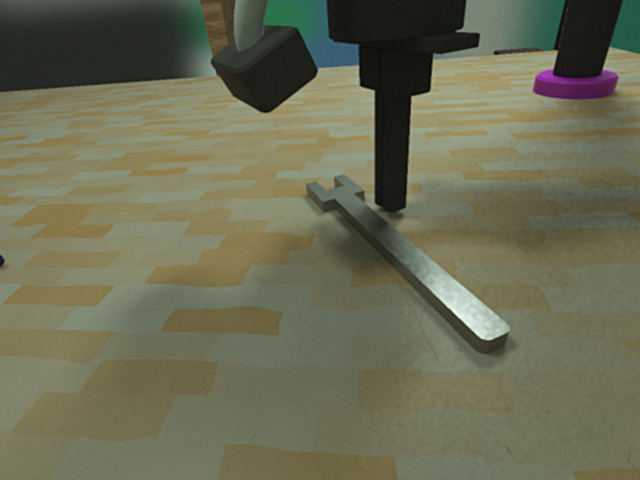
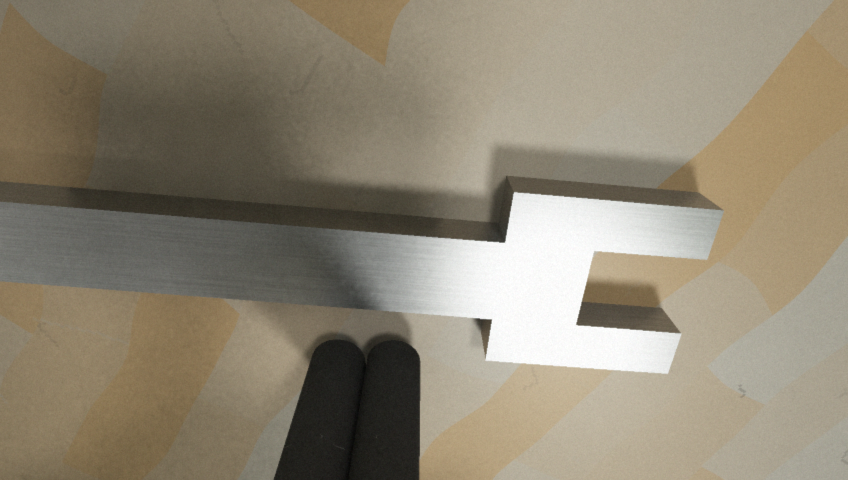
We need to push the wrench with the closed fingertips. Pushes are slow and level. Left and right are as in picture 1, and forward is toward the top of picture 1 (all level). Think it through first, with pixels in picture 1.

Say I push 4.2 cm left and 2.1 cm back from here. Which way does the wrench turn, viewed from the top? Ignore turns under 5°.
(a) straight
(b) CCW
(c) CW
Center of mass: (377, 232)
Path: (390, 204) to (331, 224)
Looking along the push, its line passes 2.4 cm right of the center of mass.
Pushing on the right turns it counterclockwise.
Answer: b
